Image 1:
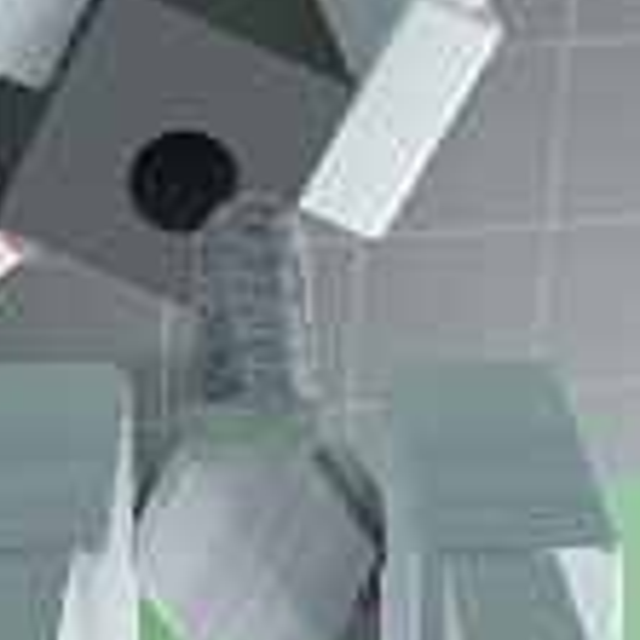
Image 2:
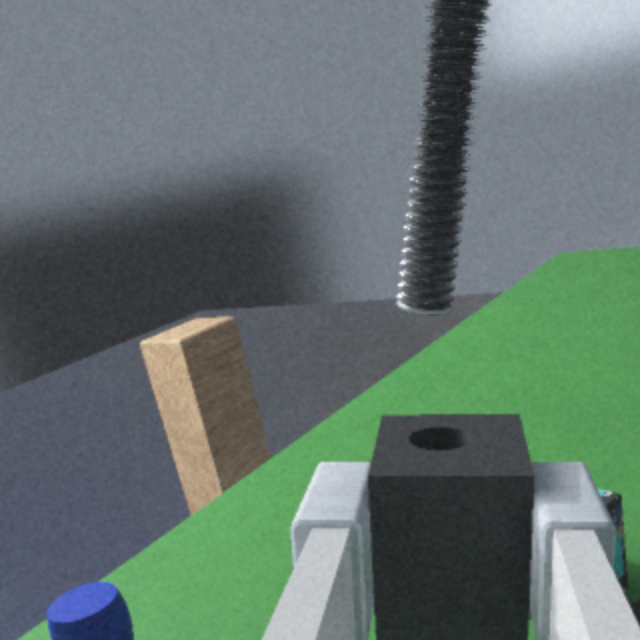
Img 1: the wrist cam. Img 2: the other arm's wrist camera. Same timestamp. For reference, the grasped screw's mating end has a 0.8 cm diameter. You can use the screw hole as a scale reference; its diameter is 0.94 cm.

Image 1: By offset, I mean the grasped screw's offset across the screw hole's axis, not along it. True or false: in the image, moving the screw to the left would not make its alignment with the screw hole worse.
True

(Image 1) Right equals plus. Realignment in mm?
-4.3 mm

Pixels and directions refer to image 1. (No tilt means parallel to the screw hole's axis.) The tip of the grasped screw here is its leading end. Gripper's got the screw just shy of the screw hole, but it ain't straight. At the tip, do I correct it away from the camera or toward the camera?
Toward

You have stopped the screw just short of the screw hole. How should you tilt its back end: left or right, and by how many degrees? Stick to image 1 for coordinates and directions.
Right, 5°

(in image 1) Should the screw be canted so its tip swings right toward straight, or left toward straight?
Left

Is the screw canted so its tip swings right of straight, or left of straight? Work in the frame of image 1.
Right

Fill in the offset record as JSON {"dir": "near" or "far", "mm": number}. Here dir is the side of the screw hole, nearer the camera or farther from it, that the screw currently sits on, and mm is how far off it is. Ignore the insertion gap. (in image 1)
{"dir": "near", "mm": 2.5}

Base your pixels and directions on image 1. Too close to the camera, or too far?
Too close.
